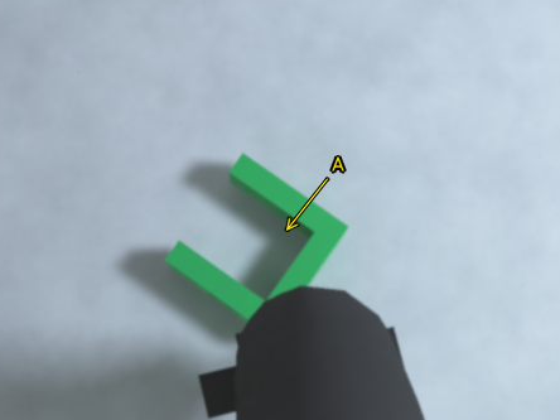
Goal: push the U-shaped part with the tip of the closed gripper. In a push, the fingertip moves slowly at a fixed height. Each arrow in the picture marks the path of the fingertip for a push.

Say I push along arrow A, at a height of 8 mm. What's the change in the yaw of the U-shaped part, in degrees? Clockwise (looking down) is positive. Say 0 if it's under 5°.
0
